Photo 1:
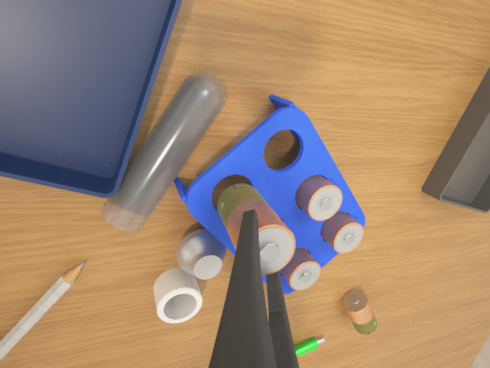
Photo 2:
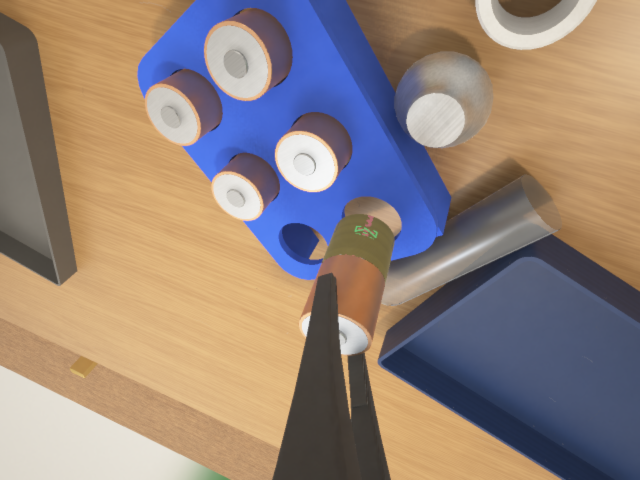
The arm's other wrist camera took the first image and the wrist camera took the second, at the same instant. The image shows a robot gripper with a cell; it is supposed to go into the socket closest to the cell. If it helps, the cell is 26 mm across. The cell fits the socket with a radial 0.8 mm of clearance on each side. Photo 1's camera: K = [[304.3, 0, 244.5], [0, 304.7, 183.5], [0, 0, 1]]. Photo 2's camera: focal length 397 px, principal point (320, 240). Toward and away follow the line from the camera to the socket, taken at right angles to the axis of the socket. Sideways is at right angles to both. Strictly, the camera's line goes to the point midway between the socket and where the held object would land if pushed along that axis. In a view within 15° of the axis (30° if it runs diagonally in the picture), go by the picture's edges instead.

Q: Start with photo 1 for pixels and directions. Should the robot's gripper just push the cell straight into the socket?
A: Not yet. Tilt the cell's rear end 2.2° right and 5.0° away from the camera, pivoting on its tip. Then slide it straight in.
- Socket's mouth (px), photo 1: (233, 195)
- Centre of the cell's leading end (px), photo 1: (239, 203)
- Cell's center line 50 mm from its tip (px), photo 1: (269, 251)
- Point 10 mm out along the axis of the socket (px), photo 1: (238, 202)
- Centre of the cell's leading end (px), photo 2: (364, 236)
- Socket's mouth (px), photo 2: (370, 222)
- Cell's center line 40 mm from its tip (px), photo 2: (341, 311)
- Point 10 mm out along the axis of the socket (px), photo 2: (364, 236)
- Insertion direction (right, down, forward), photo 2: [0.36, -0.62, 0.70]
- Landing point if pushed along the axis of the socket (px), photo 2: (371, 222)
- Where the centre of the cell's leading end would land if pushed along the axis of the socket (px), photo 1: (233, 195)
